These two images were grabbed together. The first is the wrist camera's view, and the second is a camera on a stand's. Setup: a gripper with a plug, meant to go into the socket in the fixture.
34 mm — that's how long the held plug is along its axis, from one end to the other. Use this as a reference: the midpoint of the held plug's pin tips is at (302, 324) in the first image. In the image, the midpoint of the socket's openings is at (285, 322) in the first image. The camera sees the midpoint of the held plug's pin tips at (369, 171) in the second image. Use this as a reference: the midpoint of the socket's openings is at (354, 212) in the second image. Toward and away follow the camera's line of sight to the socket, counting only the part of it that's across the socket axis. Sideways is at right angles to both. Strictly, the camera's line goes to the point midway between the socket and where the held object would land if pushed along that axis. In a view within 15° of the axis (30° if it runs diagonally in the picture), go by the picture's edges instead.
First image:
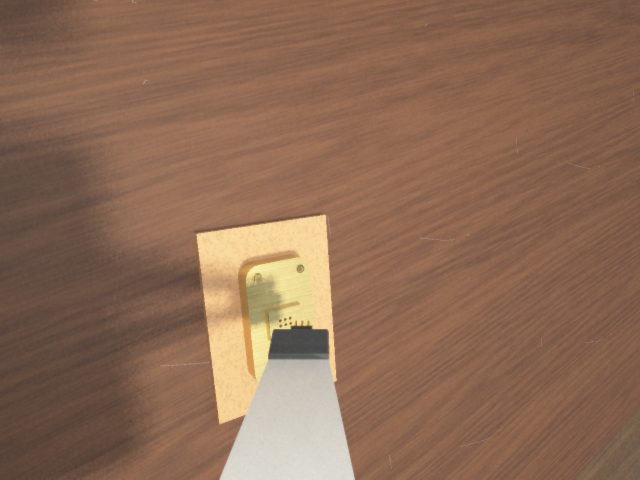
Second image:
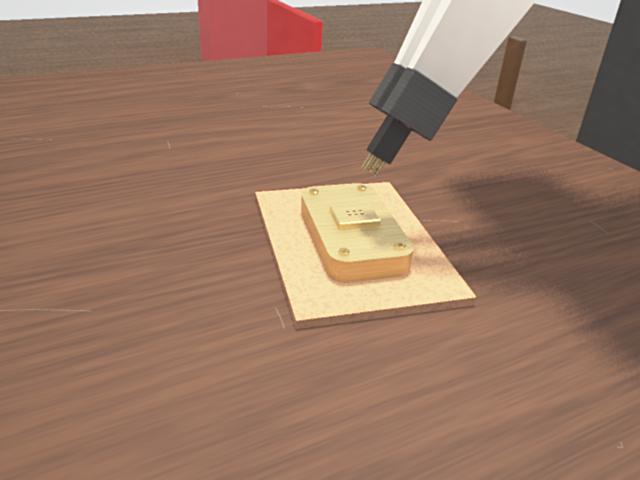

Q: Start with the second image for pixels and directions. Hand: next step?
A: Swing the plug's tail end 26 degrees left and 20 degrees toward the camera, pivoting on its tip. Move the plug 3.8 mm left and 4.6 mm away from the camera. Then push it straight in.
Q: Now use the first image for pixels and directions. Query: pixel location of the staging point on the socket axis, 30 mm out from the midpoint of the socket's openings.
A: (319, 343)
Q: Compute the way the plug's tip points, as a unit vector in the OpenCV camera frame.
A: [0.00, -0.32, 0.95]
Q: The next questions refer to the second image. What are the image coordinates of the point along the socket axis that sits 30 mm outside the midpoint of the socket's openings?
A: (361, 140)
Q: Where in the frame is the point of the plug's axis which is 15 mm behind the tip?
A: (391, 136)
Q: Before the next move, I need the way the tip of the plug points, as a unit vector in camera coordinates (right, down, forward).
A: [-0.51, 0.83, 0.23]
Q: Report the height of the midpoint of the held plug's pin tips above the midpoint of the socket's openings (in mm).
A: 20.1 mm
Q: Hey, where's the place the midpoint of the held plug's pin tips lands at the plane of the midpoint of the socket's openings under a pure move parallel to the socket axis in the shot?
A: (364, 219)
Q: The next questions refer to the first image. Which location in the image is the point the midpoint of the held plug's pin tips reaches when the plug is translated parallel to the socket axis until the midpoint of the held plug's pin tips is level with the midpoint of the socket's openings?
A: (280, 311)
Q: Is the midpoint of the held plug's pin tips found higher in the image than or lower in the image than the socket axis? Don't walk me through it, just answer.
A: higher
